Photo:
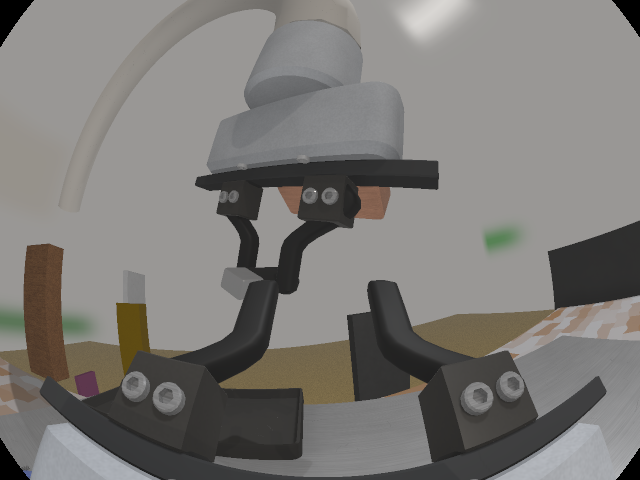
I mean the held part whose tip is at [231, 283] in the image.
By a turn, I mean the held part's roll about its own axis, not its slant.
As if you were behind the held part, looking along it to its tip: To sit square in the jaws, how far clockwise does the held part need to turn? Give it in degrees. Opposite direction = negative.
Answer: 13.5

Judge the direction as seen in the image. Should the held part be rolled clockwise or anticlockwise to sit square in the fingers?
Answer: Anticlockwise
